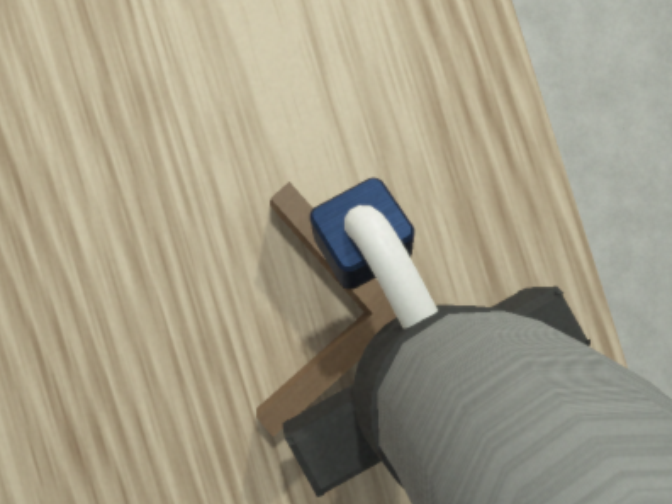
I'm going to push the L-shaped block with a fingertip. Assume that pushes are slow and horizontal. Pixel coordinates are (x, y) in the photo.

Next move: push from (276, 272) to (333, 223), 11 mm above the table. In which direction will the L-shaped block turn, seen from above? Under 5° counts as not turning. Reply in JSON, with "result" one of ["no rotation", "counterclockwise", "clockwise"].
{"result": "clockwise"}
